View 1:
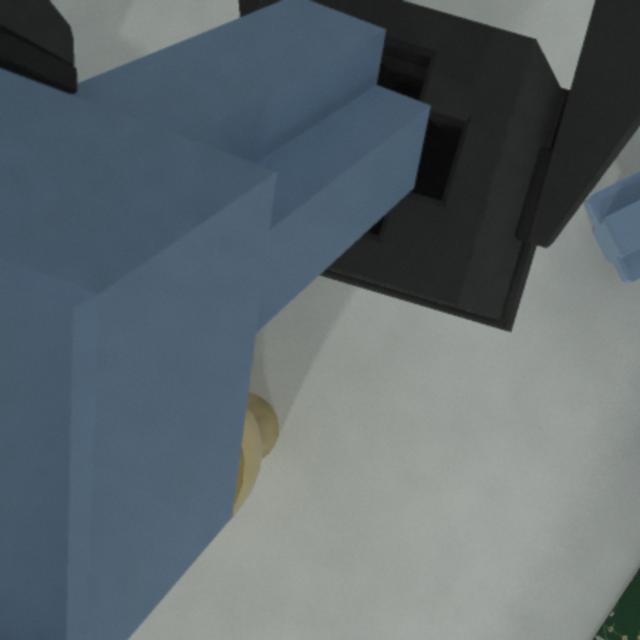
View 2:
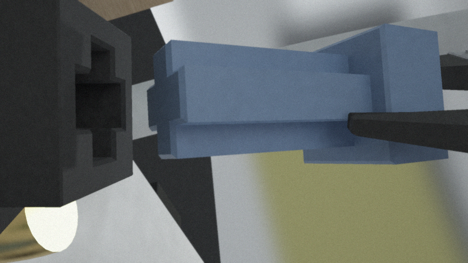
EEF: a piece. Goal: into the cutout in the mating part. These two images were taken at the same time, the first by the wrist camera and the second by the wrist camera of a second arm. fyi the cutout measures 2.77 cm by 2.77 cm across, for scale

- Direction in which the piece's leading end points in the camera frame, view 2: [-0.88, 0.03, -0.47]
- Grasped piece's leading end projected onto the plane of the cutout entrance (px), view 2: (104, 102)
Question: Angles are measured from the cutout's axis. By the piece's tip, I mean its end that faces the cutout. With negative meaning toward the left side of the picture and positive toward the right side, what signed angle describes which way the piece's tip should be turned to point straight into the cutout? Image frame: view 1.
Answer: -8°
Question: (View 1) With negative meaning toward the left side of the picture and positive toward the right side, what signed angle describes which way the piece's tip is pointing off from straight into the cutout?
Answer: +8°
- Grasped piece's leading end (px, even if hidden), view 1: (329, 109)
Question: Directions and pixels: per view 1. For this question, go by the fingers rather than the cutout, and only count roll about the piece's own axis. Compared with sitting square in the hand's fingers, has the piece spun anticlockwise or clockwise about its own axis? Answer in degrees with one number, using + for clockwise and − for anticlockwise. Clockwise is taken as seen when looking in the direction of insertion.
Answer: 26
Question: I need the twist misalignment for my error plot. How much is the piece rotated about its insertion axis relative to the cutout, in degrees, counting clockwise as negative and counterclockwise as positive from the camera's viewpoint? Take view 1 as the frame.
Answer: -5°
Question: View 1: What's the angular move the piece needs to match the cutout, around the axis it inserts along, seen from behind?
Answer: 5 degrees counterclockwise
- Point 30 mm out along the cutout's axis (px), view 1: (281, 74)
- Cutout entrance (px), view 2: (104, 102)
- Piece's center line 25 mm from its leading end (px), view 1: (235, 169)
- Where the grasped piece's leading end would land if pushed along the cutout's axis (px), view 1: (363, 133)
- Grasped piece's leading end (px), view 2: (161, 102)
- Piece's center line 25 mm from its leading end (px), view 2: (250, 102)
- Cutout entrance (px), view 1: (363, 133)
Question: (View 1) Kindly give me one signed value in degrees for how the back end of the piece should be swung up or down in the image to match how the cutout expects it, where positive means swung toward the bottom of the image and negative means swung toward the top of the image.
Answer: -30°
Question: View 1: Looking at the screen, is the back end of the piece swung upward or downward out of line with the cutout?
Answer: downward
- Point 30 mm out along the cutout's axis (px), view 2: (228, 101)
